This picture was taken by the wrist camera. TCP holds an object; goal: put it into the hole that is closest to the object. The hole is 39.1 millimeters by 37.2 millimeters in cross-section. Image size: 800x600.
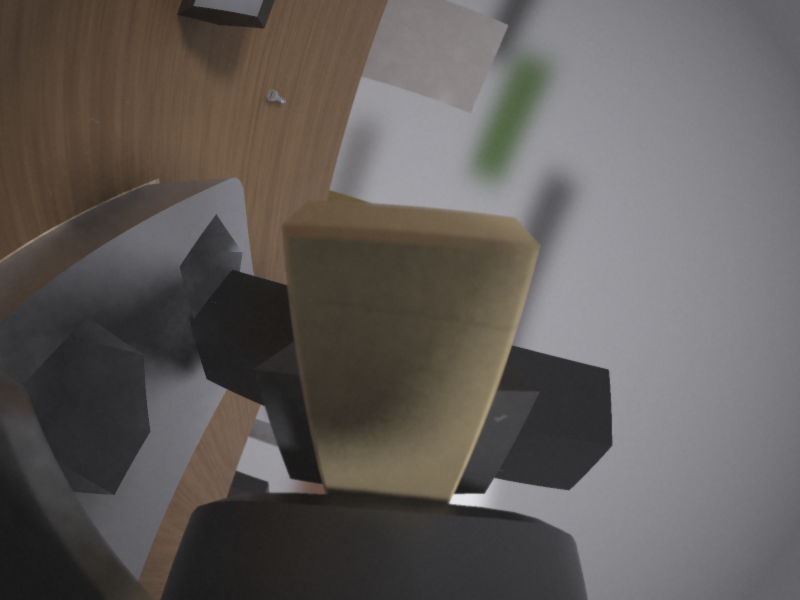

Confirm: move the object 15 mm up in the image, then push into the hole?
Not yet. Swing the object's tail end 10 deg up in the image and 8 deg away from the camera, pivoting on its tip. Then make that move, and slide it straight in.
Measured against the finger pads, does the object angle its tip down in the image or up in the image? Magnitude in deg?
Up, 4 deg
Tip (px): [228, 326]
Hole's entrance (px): [215, 277]
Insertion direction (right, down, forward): [-1.00, -0.08, 0.00]
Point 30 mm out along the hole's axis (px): [300, 283]
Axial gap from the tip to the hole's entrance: 7 mm
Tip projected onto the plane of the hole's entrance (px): [210, 323]
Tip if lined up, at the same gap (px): [233, 278]
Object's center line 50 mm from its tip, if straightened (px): [385, 342]
